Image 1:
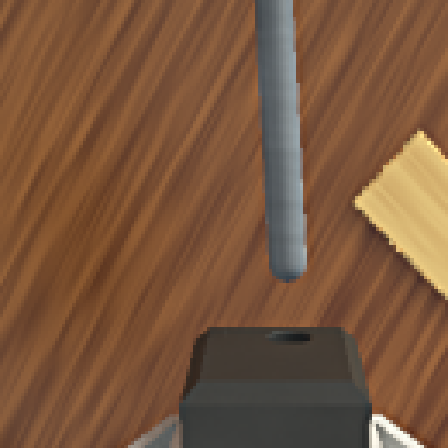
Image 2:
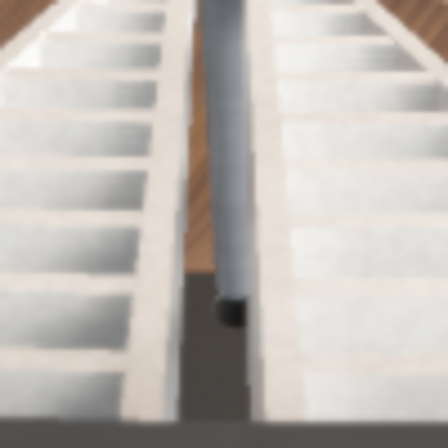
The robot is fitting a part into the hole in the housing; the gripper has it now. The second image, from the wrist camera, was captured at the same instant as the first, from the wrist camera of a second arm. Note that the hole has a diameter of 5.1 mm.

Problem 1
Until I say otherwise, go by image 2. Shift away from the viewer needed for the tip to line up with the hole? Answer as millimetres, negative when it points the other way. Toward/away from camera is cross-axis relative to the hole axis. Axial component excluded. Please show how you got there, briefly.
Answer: Image 2: tip at (236, 293), hole at (237, 308)
Image 1: tip at (288, 281), hole at (289, 337)
Let g be the gap along the axis, d the offset away from image 2's camera, and s the offset to the right in image 2
s ≈ -0.2 mm
In image 2 it looks 1.6 mm out along the axis: 0.59 g + 0.81 d = 1.6
In image 1 it looks 6.4 mm out along the axis: 0.97 g + 0.25 d + 0.01 s = 6.4
Solving: g = 7.5 mm, d = -3.5 mm
Answer: 3.5
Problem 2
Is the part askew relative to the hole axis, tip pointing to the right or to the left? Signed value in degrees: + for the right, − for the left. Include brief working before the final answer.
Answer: Tip at (236, 293)
30 mm back along its center line: (225, 75)
If it were straight, that would be at (241, 102)
The difference has a component of 16.5 px to the left
At about 10.64 px/mm, that's 16.5 / 10.64 = 1.6 mm
Its back end leans asin(1.6 / 30) = 3° that way, so its tip points to the right
Answer: 3
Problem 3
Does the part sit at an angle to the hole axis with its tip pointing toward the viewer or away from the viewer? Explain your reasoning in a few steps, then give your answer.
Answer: If it were straight, the part would be seen about 36° from end-on
It's seen about 44° from end-on
Its back end leans 44 - 36 = 8° away from the viewer, so its tip points toward the viewer
Answer: toward
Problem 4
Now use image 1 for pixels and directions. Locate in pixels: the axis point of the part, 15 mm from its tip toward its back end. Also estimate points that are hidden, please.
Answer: (281, 149)
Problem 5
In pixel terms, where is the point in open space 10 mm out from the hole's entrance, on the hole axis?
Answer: (289, 253)
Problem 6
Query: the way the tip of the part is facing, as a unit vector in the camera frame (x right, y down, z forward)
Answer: [0.05, 0.98, 0.19]
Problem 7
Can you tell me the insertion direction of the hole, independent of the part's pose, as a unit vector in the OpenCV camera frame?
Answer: [0.00, 0.95, 0.31]
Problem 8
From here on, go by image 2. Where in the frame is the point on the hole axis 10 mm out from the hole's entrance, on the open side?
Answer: (239, 253)
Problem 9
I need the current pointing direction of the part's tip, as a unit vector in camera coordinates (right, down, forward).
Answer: [0.04, 0.85, 0.53]
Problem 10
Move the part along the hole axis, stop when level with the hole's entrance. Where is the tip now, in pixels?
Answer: (234, 333)
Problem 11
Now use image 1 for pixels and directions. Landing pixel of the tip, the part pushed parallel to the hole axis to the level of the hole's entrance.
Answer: (288, 344)
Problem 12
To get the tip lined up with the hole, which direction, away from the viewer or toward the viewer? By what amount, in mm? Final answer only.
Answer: away, 3.4 mm
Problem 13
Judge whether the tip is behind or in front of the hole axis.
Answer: in front
